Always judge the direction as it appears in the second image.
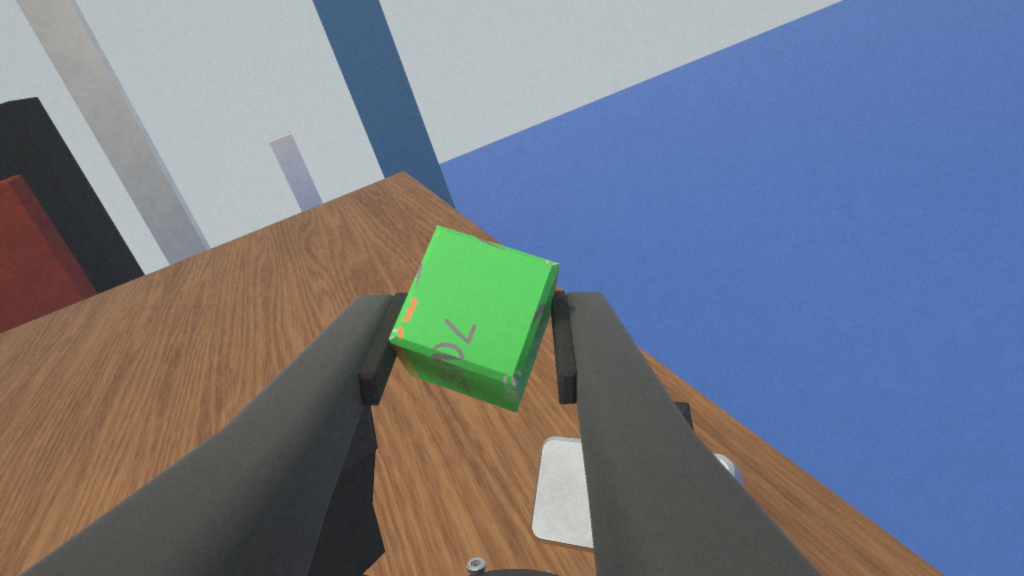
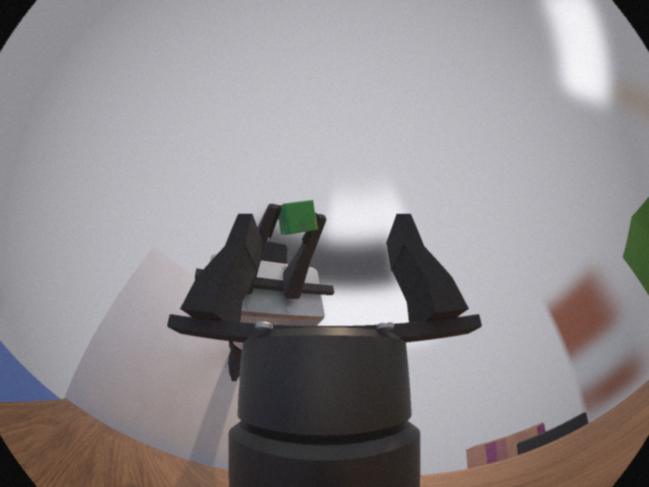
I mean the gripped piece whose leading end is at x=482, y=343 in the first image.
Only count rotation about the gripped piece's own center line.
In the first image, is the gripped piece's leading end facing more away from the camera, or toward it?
Away

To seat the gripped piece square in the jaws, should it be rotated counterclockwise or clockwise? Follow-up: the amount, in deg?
Clockwise, 20 degrees

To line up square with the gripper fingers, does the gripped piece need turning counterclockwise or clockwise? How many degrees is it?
Clockwise, 20 degrees
